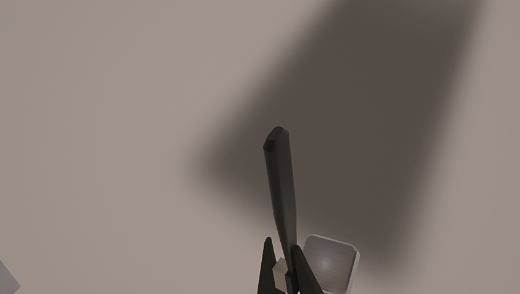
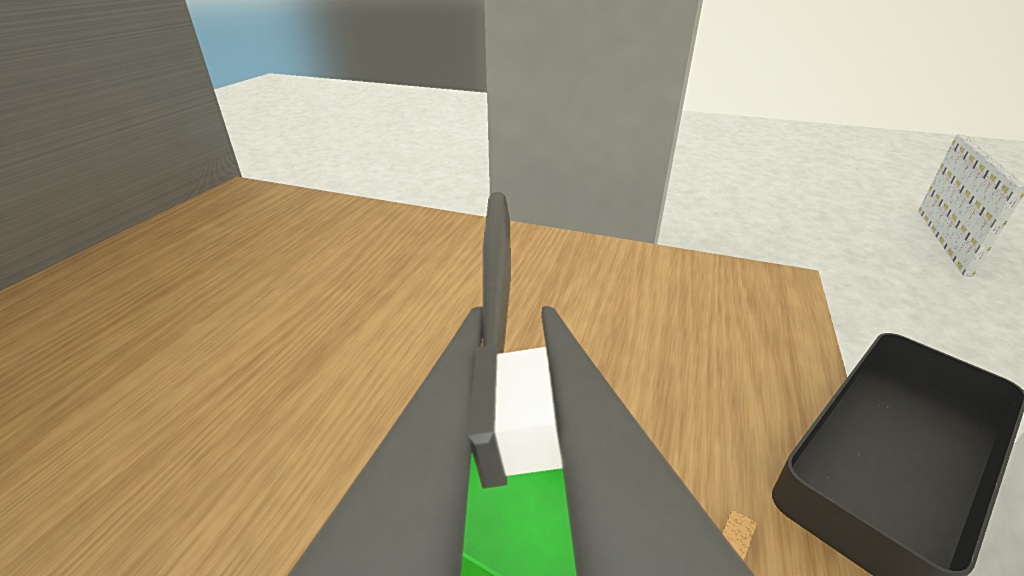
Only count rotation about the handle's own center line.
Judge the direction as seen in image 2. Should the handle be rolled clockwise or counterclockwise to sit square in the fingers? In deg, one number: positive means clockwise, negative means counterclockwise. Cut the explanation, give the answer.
10

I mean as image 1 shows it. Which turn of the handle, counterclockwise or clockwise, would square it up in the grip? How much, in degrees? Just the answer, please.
counterclockwise, 10°

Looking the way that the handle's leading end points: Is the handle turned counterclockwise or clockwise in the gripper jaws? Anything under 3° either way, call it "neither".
counterclockwise

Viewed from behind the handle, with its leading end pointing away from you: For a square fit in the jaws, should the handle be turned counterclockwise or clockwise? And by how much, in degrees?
clockwise, 10°
